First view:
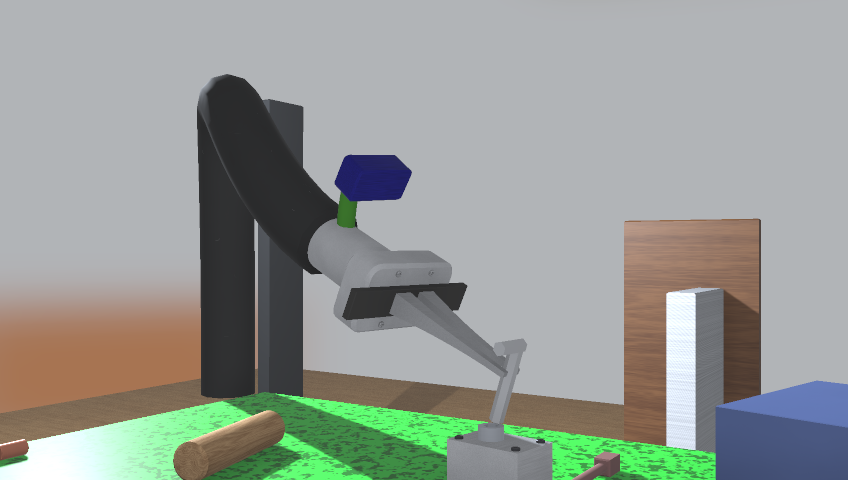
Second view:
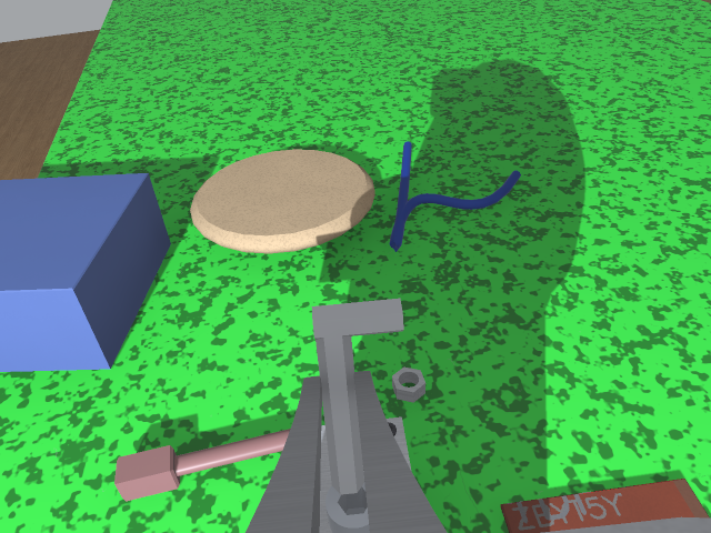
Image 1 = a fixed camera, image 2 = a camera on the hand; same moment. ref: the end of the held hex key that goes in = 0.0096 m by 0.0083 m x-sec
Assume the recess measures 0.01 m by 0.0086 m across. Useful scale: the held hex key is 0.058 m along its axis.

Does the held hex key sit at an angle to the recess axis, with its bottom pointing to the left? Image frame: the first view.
yes

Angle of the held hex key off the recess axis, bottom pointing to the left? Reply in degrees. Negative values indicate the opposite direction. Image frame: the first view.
14

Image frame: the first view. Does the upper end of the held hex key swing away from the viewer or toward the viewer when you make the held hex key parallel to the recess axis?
away
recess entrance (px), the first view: (490, 425)
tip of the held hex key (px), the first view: (496, 421)
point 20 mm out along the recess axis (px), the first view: (491, 394)
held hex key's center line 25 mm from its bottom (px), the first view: (505, 386)
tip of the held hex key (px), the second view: (348, 485)
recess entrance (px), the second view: (354, 500)
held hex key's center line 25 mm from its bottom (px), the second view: (340, 412)
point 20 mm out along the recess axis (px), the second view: (349, 460)
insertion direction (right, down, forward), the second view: [0.07, 0.79, 0.61]
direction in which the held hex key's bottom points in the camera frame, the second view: [0.08, 0.94, 0.32]
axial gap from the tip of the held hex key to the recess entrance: 3.0 mm
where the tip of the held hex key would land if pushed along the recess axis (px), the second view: (349, 491)
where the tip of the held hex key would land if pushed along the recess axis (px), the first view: (495, 425)
